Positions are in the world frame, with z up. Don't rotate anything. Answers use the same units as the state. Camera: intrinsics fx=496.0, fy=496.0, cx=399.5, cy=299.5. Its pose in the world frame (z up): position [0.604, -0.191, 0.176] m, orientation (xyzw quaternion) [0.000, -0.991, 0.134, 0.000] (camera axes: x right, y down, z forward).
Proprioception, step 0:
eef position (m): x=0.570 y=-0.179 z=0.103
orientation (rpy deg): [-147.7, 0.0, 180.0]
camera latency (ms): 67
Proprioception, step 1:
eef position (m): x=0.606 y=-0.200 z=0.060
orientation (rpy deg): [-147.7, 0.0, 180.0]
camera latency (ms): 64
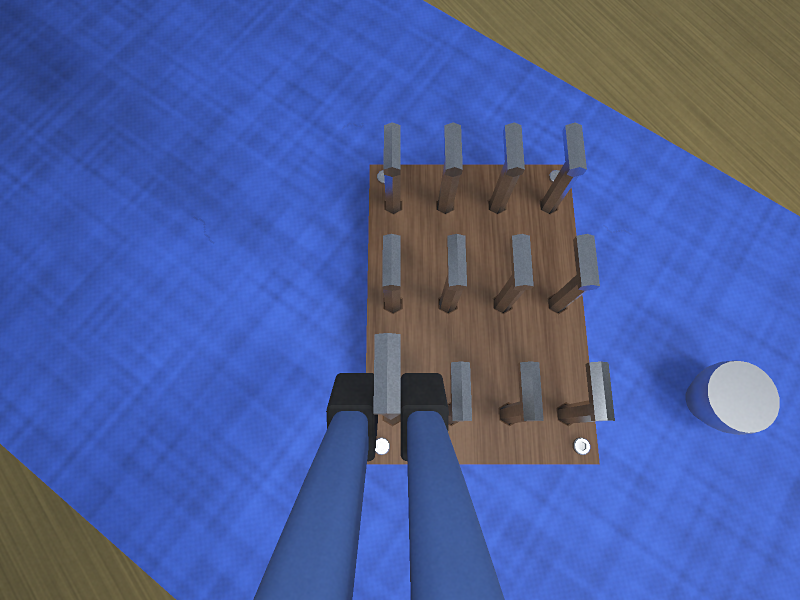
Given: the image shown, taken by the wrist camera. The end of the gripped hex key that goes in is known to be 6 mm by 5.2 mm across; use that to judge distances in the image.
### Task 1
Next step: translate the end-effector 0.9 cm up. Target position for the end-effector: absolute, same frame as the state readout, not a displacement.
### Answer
x=0.606 y=-0.200 z=0.069
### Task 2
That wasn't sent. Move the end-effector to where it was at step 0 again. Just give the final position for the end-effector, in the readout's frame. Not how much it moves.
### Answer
x=0.570 y=-0.179 z=0.103
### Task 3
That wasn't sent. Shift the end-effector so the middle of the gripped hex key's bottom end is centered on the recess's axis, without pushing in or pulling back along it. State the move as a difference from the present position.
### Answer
x=0.000 y=0.000 z=0.000
